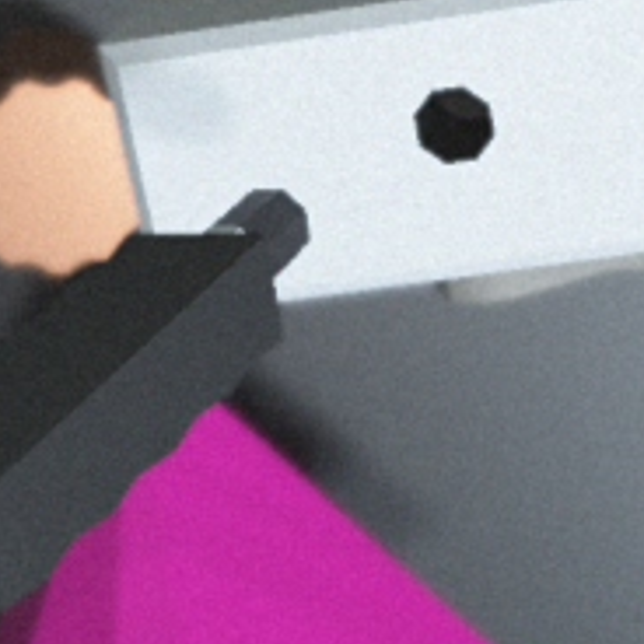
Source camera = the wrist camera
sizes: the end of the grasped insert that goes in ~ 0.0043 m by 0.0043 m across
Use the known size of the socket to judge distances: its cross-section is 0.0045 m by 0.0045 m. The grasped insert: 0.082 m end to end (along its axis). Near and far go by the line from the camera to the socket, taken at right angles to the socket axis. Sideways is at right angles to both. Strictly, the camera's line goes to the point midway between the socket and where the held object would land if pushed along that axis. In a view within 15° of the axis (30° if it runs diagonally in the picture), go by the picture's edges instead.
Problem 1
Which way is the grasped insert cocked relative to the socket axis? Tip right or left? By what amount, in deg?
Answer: 12° right

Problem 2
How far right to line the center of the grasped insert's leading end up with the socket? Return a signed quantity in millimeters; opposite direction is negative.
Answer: 7.1

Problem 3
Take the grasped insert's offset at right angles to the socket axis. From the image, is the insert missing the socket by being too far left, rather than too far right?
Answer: Yes

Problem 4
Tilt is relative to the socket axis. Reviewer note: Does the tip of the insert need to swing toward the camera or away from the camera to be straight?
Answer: The tip needs to swing 10° away from the camera.

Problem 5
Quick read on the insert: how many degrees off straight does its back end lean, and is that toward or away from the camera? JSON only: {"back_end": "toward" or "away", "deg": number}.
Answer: {"back_end": "away", "deg": 10}

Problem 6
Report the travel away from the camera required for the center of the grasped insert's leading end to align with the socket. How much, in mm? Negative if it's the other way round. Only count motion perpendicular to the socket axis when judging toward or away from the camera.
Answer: -5.8

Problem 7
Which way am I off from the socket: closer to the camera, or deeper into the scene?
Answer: Deeper into the scene.
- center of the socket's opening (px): [454, 125]
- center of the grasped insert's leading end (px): [275, 223]
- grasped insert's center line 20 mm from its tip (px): [111, 372]
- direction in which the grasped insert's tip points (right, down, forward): [0.31, -0.39, 0.87]
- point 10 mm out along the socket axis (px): [435, 177]
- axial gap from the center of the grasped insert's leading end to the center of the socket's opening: 11.3 mm
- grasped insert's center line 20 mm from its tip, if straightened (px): [208, 352]
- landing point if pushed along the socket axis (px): [306, 161]
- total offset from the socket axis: 9.2 mm
